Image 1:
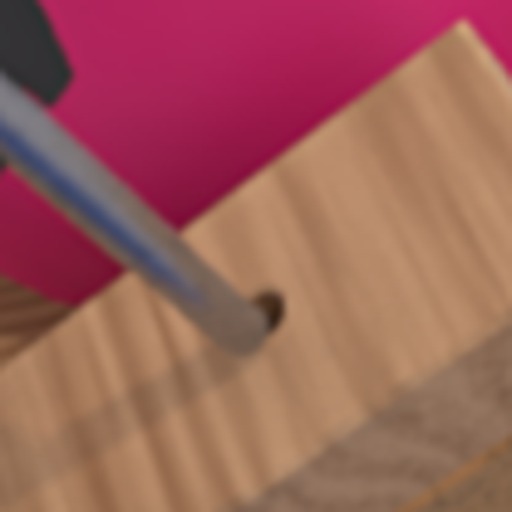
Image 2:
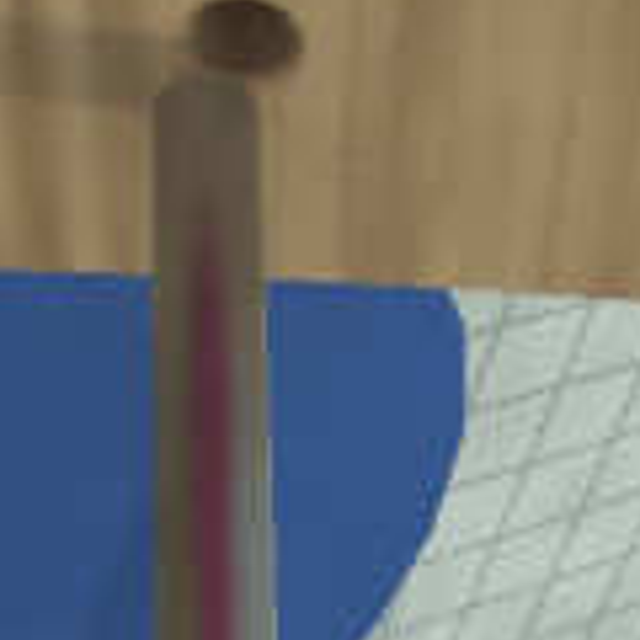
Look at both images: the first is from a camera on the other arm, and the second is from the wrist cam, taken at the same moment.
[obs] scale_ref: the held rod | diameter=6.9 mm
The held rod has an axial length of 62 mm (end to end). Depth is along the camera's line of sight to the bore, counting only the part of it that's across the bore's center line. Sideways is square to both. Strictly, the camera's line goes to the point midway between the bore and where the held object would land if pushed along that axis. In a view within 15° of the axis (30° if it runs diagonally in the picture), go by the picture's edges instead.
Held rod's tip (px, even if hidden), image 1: (247, 336)
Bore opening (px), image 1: (259, 313)
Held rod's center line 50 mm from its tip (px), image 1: (19, 131)
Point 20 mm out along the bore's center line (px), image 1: (168, 240)
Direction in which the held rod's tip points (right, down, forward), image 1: [0.43, 0.34, 0.83]
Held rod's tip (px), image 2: (205, 102)
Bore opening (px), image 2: (239, 43)
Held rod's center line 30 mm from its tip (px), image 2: (211, 492)
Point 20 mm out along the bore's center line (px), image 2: (219, 274)
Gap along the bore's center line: 1.8 mm
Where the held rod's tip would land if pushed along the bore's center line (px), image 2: (206, 83)
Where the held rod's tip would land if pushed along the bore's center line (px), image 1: (255, 342)
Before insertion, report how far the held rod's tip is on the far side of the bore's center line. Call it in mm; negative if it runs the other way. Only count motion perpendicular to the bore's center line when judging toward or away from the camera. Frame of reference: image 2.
3.8
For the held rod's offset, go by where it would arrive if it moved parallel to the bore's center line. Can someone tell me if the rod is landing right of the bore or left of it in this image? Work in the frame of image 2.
It's landing left of it.
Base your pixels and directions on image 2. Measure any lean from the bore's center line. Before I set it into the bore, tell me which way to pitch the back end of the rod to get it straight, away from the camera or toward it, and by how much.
Toward the camera by 4°
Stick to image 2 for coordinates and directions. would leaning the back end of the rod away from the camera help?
no
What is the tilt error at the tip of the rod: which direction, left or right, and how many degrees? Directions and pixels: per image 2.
Left, 5°
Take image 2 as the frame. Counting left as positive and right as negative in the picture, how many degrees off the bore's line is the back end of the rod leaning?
-5°
